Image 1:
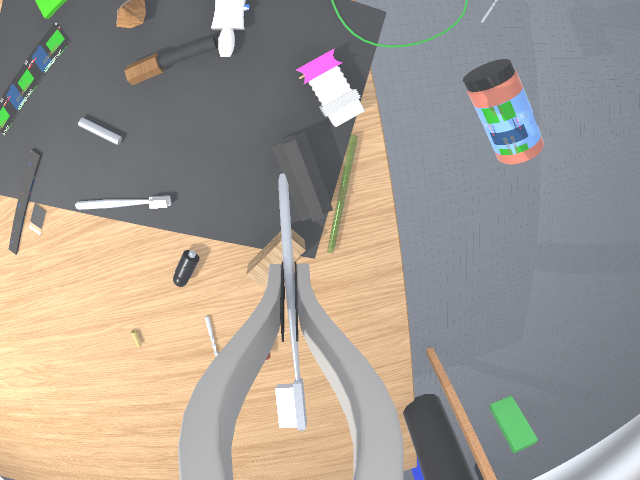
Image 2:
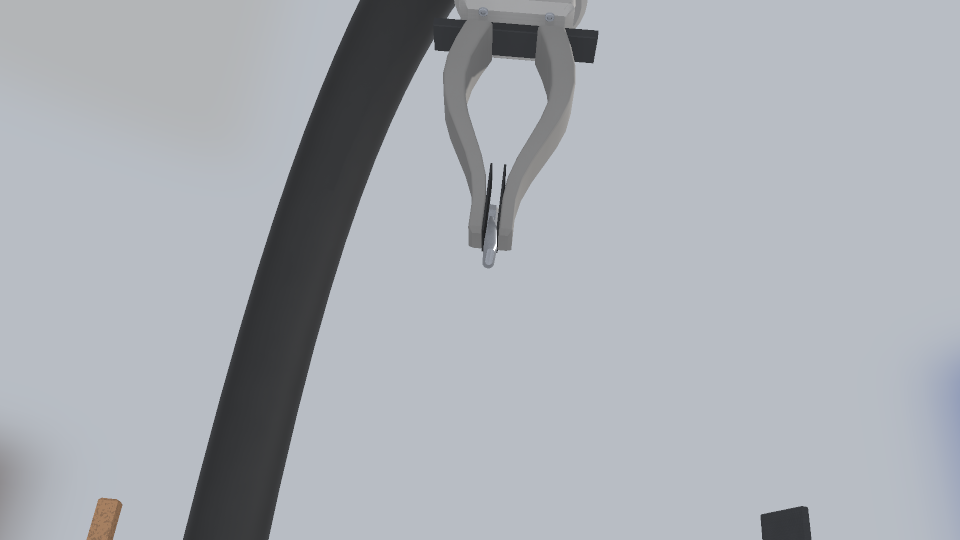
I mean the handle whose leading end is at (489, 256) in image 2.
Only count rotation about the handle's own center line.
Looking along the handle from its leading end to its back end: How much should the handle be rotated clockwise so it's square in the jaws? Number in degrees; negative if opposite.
-6

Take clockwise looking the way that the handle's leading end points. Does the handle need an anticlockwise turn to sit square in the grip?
no

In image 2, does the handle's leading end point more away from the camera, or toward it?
toward
